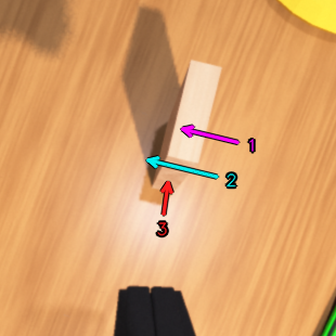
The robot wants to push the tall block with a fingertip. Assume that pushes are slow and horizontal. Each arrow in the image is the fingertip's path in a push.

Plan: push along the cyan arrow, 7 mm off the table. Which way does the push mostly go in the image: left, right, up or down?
left

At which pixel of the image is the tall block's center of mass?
[180, 138]

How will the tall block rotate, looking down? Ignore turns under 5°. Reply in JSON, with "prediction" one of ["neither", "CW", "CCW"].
{"prediction": "CW"}
